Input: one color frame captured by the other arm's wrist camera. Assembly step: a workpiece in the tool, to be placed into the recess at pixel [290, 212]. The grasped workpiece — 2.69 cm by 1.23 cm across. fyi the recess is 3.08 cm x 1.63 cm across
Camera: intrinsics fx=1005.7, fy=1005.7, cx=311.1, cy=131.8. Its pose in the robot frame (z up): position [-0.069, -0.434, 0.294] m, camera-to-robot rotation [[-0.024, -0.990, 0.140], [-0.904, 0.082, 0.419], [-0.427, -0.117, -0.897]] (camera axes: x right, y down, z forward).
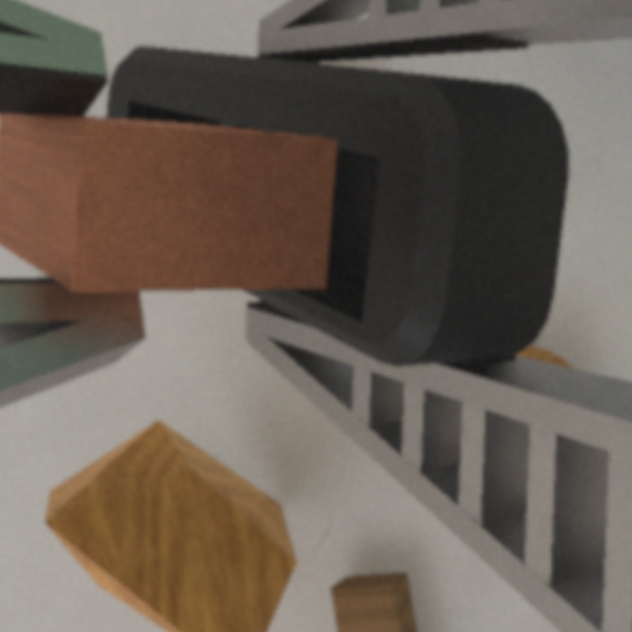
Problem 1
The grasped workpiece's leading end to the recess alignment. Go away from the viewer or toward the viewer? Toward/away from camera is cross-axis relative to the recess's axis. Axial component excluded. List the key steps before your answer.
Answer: Leading end at (259, 196), recess at (290, 212)
Gap along the axis ≈ 10.9 mm
Pushed straight in, it lands at (354, 198)
Its miss has a component of 63.9 px toward the viewer
Scale that way ≈ 5.17 px/mm
Offset = 63.9 / 5.17 = 12.4 mm
Answer: Away
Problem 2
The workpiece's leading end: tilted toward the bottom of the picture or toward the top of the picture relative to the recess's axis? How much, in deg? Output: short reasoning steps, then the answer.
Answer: Leading end at (259, 196)
20 mm back along its center line: (46, 189)
If it were straight, that would be at (49, 191)
The difference has a component of 2.5 px toward the top of the picture
At about 12.0 px/mm, that's 2.5 / 12.0 = 0.2 mm
Its back end leans asin(0.2 / 20) = 1° that way, so its leading end points toward the bottom of the picture
Answer: 1° down
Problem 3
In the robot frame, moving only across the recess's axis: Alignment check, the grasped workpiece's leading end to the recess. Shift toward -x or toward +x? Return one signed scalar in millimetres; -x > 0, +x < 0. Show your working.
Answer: Move toward the bottom of the picture ≈ 1.5 mm, along [-1.00, 0.07, -0.04]
Move away from the viewer ≈ 12.4 mm, along [0.08, 0.84, -0.54]
x: 1.5 × -1.0 + 12.4 × 0.08 = -0.5 mm
Answer: 0.5
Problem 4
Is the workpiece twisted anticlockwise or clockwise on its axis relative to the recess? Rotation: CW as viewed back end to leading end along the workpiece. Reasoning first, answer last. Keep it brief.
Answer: Across its leading end, its midline runs from (254, 261) to (264, 131)
Matched to the recess, that would run from (252, 261) to (266, 131)
So it's rolled about 3° anticlockwise
Answer: Anticlockwise
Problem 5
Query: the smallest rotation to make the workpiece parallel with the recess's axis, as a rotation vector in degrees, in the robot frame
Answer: [2, -1, 0]
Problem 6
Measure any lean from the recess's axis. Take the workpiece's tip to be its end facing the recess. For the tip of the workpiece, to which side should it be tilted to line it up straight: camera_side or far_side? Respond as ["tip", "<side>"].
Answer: ["tip", "far_side"]
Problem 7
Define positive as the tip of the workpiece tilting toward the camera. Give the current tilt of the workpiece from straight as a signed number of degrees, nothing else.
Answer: 2
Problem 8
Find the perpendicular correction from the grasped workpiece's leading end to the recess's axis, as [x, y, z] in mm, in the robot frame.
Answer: [-0.6, 10.5, -6.7]
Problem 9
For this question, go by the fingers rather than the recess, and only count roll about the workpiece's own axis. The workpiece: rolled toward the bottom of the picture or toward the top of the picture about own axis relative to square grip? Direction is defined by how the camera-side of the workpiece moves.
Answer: Down
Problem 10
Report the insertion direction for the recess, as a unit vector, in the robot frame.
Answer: [0.00, -0.54, -0.84]
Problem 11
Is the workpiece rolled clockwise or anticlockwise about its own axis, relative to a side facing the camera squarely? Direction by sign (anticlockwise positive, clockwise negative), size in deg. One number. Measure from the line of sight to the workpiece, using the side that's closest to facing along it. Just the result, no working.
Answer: -5
